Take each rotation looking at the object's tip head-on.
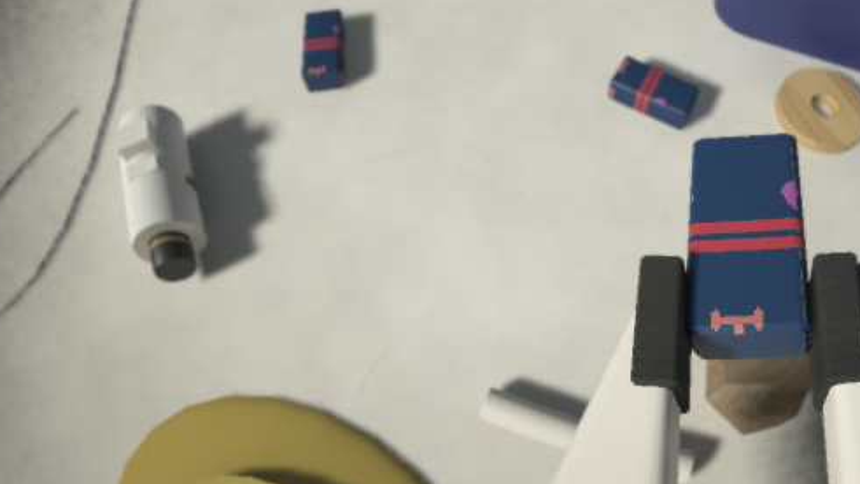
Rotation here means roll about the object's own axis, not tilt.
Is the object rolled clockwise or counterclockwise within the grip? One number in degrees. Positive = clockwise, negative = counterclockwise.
4
